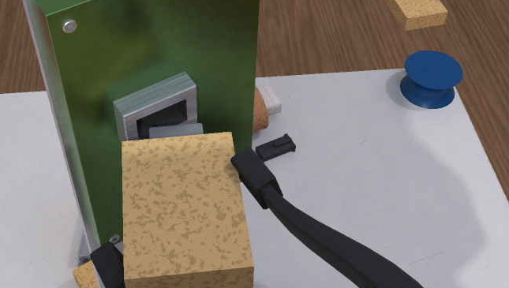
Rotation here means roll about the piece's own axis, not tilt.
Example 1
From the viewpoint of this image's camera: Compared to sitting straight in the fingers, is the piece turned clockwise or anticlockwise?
clockwise
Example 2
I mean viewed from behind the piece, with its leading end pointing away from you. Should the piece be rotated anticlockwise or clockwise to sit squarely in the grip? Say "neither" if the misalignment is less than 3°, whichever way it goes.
anticlockwise
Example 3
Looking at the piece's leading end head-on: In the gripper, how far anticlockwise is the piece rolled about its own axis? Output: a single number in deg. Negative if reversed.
18
